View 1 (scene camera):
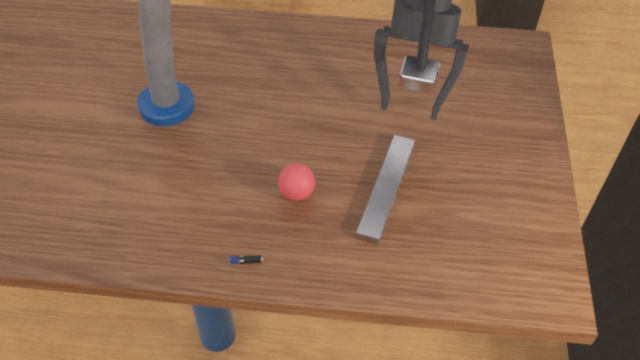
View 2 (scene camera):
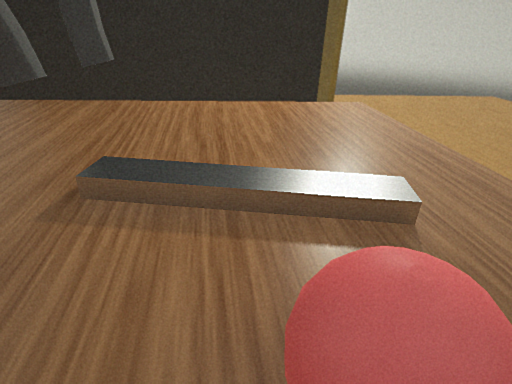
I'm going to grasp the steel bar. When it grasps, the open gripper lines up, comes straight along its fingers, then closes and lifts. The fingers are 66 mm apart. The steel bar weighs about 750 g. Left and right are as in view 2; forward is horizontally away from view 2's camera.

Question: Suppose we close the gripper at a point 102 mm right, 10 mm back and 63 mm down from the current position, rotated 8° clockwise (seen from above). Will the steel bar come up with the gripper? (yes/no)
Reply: yes
